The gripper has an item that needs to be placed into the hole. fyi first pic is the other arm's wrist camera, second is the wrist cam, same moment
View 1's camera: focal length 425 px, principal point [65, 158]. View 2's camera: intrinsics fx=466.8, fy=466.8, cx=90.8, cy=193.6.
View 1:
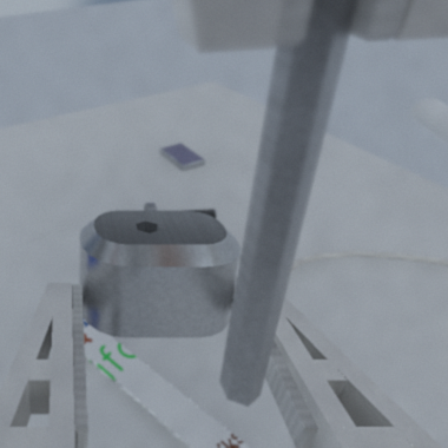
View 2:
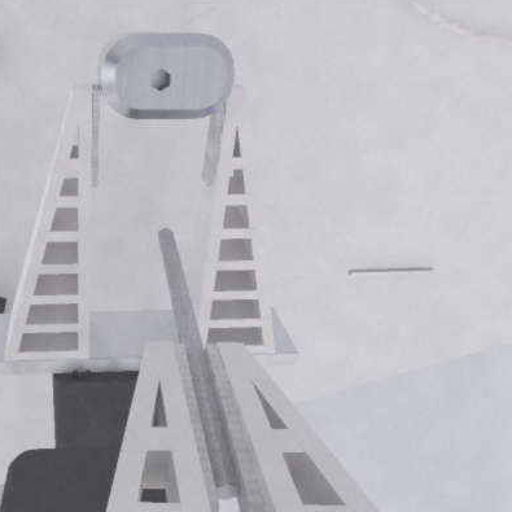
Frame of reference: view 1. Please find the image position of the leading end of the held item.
[239, 389]
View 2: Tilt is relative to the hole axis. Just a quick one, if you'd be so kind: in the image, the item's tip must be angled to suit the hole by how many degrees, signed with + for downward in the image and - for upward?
+8.3°
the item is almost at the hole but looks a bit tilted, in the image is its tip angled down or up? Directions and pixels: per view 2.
its tip is angled up.
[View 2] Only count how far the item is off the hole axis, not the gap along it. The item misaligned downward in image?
Yes
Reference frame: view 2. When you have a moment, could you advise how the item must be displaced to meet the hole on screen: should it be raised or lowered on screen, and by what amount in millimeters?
Raised, 32.9 mm
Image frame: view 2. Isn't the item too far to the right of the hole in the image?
Yes
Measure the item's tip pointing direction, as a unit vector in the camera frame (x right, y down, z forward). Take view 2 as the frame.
[0.01, -0.47, 0.88]
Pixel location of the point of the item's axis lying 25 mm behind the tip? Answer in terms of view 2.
[184, 313]
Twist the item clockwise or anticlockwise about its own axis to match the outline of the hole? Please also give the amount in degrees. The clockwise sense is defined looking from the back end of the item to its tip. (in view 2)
clockwise, 4.3°
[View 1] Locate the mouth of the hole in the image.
[147, 226]
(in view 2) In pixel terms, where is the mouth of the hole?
[160, 80]
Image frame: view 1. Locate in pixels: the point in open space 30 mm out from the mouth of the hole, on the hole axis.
[161, 44]
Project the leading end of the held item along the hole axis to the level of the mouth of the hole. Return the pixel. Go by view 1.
[238, 392]
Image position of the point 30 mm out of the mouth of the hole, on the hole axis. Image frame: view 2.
[203, 104]
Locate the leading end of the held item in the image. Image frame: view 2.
[165, 234]
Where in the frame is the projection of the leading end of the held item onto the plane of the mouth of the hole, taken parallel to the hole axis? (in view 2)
[164, 233]
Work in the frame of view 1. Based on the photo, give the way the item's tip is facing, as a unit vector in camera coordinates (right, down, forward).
[0.06, 0.88, 0.47]
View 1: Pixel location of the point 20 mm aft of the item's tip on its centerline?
[274, 220]
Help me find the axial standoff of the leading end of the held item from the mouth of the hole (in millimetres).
0.4 mm
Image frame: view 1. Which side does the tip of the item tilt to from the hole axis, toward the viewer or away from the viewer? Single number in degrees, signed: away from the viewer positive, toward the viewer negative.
9.0
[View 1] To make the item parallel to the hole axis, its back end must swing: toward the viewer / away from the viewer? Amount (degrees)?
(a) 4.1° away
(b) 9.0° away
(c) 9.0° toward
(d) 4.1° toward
b
